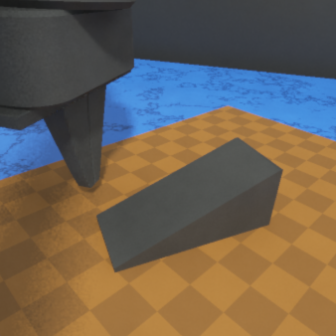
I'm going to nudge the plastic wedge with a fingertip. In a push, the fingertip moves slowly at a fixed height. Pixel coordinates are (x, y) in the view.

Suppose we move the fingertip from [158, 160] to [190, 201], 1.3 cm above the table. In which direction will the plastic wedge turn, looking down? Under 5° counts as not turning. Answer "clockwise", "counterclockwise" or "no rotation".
counterclockwise
